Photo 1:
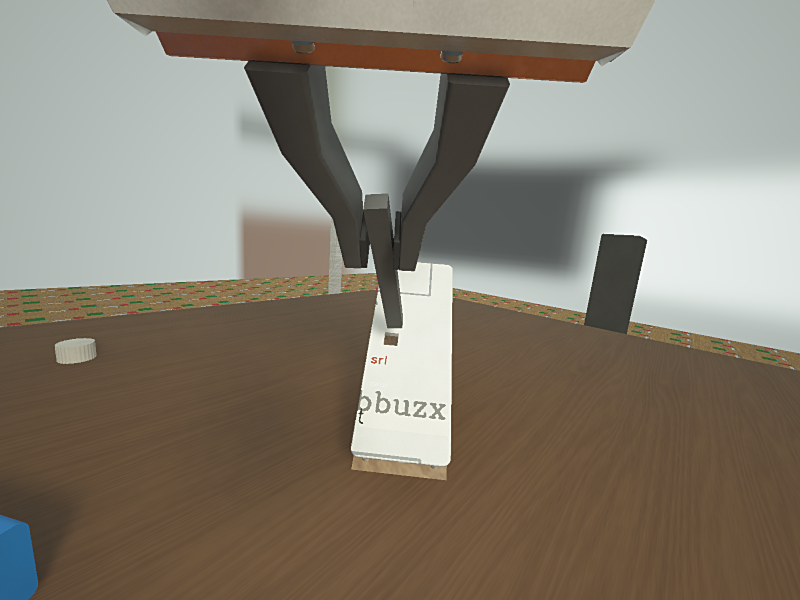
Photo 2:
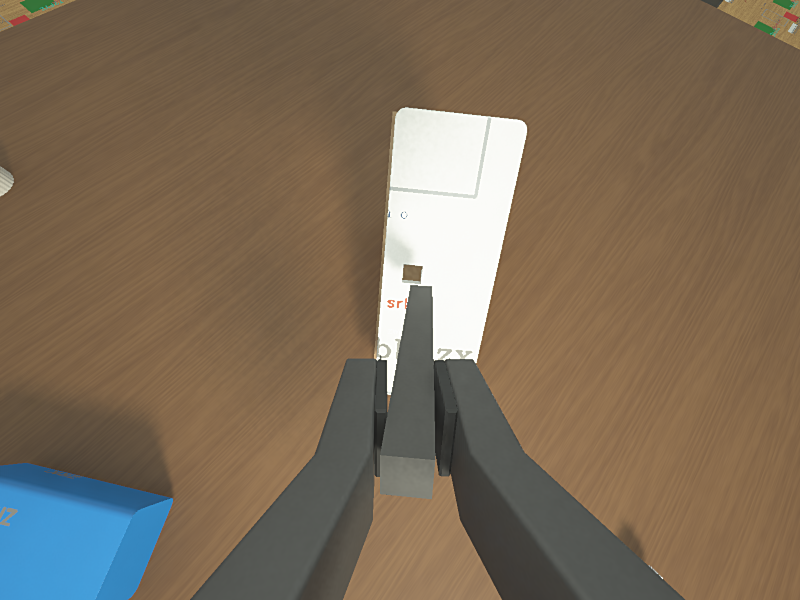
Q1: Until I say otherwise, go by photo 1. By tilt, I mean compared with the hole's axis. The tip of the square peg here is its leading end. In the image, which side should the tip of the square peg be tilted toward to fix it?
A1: Left

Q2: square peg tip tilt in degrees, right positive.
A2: 5.0

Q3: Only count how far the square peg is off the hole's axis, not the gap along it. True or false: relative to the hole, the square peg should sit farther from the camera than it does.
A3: True

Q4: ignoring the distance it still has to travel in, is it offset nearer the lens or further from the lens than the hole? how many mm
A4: nearer the lens, 1.4 mm

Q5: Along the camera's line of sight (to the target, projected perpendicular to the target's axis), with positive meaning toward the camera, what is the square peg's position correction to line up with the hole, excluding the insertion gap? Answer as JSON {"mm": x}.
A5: {"mm": -1.4}

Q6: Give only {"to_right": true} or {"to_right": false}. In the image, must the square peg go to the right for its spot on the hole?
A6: {"to_right": false}

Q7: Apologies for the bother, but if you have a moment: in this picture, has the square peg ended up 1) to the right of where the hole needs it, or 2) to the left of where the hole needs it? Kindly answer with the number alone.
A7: 1

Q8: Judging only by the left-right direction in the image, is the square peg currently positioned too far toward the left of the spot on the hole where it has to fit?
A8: No
